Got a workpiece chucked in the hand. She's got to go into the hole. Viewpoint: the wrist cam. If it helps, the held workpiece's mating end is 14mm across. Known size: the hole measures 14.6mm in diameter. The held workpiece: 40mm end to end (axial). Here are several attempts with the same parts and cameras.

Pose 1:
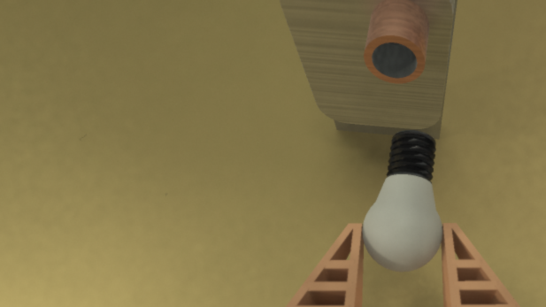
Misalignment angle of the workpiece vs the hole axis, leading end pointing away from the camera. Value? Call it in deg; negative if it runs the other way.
-6

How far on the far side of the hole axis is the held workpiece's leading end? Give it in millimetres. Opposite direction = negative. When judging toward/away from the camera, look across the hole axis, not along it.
2

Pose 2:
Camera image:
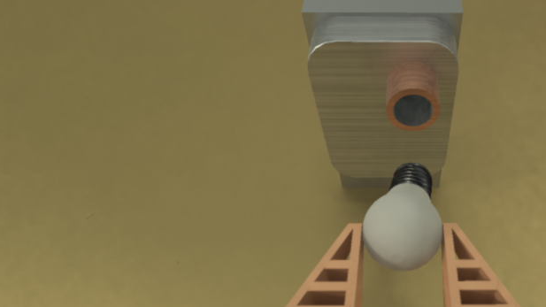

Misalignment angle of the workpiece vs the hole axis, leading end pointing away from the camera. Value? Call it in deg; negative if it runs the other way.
21

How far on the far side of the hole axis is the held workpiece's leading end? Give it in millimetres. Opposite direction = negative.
7

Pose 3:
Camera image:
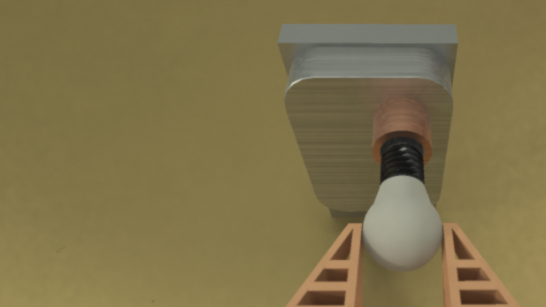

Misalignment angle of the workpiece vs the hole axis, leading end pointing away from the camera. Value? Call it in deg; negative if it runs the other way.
0

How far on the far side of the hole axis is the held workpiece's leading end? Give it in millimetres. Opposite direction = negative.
0

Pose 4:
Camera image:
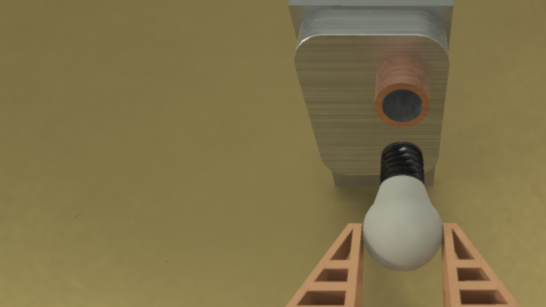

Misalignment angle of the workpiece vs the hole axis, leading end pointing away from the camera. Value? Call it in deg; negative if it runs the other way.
0

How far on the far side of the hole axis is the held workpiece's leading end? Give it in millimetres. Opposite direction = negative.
0

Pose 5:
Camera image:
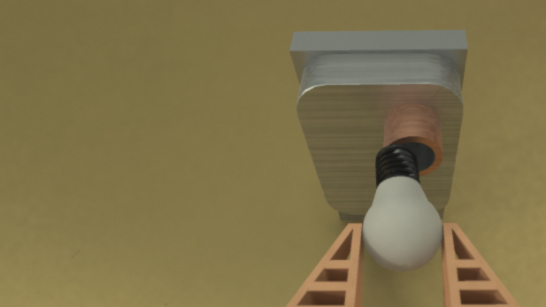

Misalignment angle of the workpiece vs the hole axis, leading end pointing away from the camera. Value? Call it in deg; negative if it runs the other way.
3

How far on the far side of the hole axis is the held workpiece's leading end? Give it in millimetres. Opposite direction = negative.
0

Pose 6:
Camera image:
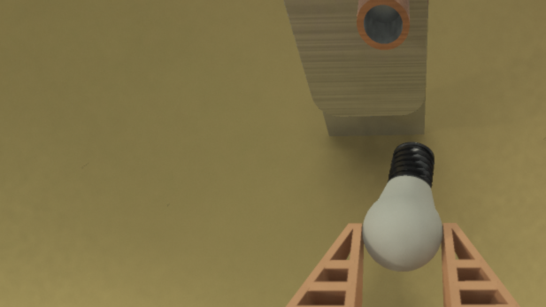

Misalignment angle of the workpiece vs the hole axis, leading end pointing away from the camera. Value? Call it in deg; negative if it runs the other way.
0

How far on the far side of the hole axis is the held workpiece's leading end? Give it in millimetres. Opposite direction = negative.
11

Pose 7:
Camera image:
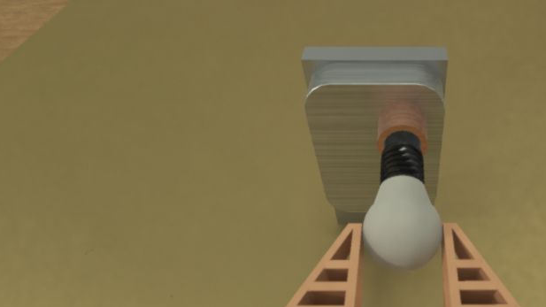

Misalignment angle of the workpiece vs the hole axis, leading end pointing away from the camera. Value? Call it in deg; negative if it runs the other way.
-7

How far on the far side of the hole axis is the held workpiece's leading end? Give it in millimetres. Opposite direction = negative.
-13
